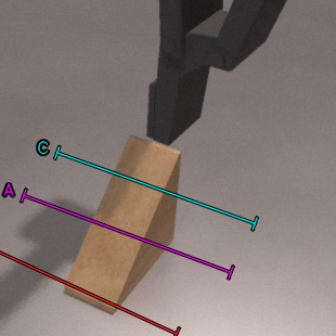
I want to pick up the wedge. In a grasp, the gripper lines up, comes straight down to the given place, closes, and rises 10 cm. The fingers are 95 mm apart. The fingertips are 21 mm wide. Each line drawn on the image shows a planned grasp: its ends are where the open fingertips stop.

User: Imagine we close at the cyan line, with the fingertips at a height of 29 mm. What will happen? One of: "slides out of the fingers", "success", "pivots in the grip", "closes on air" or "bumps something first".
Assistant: success
